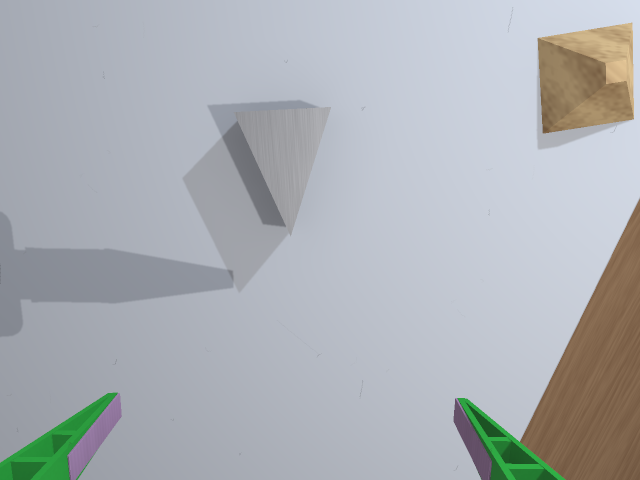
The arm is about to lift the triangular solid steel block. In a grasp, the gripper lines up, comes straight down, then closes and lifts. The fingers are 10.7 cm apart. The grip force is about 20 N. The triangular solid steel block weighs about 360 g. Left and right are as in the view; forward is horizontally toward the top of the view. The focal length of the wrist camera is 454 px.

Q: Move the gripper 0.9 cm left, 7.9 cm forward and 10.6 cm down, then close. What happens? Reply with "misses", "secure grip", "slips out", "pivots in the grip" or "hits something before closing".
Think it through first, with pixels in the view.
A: Open fingertips: (178, 151) and (386, 155)
Their height above the table: 3.4 cm
Way in: clear.
Between the pads: nothing. They close 0.7 cm short of it.
Answer: misses

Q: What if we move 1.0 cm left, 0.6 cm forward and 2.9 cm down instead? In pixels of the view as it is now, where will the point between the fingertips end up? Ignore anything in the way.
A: (265, 350)
